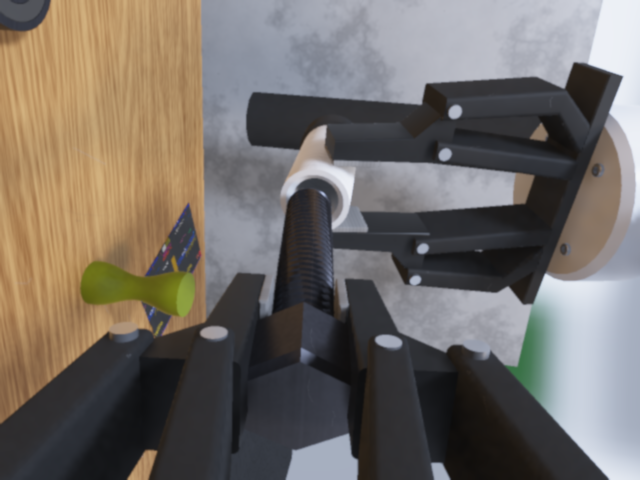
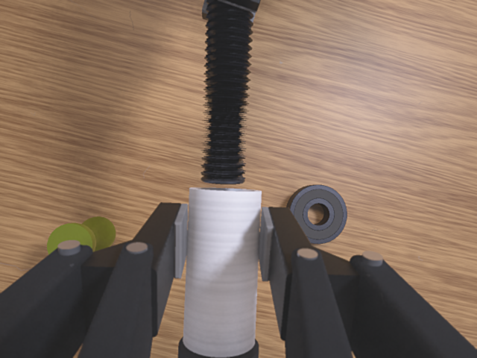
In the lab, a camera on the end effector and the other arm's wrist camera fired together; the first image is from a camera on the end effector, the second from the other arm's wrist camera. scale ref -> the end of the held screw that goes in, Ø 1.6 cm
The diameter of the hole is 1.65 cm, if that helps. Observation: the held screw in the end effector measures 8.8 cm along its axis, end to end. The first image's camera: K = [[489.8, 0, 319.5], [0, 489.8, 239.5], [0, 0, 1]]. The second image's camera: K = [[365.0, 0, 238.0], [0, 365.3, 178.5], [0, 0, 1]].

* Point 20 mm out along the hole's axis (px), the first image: (306, 228)
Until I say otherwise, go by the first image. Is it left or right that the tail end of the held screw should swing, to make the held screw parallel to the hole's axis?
Left
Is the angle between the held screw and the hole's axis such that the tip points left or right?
Left
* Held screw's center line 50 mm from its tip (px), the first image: (304, 293)
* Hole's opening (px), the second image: (225, 189)
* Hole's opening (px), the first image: (314, 201)
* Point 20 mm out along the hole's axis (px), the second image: (228, 130)
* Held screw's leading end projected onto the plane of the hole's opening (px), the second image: (222, 189)
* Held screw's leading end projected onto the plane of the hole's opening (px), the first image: (310, 204)
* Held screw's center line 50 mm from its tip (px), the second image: (229, 30)
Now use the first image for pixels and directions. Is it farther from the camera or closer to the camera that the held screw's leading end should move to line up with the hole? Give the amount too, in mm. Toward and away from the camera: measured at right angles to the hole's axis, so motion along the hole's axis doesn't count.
Closer, 1 mm
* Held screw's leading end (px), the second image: (222, 181)
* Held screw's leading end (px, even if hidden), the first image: (308, 207)
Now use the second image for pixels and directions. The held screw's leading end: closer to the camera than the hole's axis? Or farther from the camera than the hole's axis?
Farther
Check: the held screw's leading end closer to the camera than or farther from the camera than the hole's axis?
Farther
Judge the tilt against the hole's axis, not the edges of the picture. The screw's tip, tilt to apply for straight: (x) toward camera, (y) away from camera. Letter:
x
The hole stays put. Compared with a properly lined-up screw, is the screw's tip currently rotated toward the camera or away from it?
The tip is rotated 7° away from the camera.
